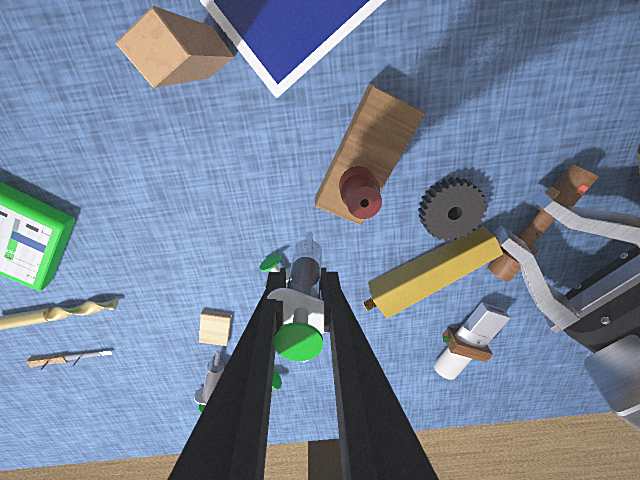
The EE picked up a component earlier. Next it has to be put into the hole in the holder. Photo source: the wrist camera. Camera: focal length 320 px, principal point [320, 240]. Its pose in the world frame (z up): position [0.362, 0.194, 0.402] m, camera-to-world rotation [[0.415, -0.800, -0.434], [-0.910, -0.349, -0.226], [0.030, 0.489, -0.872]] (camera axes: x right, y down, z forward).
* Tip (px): [309, 234]
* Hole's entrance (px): [364, 203]
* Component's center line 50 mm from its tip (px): [303, 292]
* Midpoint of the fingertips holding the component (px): [303, 277]
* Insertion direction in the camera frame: [-0.03, -0.49, 0.87]
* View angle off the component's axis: 28°
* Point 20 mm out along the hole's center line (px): [371, 219]
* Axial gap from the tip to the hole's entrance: 1 mm
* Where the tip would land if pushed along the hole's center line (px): [309, 233]
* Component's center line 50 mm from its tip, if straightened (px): [309, 292]
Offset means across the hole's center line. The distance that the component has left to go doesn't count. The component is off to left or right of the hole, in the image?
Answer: Left
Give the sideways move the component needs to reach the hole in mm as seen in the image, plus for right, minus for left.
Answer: +32 mm
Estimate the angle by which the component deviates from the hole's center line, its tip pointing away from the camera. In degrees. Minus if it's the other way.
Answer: 1
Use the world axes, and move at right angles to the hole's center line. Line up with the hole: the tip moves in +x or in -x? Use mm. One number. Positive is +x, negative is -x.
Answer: 28
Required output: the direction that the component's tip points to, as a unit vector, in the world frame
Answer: [0.02, -0.05, -1.00]
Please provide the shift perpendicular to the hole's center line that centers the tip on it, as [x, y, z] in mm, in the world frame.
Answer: [27.9, -19.1, 0.0]
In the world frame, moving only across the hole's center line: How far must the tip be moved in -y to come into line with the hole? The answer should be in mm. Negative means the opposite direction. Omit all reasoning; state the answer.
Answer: 19
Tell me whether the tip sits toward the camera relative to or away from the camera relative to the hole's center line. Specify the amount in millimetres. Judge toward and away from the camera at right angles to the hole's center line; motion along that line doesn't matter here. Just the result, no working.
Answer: Away, 12 mm
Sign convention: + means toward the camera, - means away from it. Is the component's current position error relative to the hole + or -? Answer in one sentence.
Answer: The error is -.
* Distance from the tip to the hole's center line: 34 mm
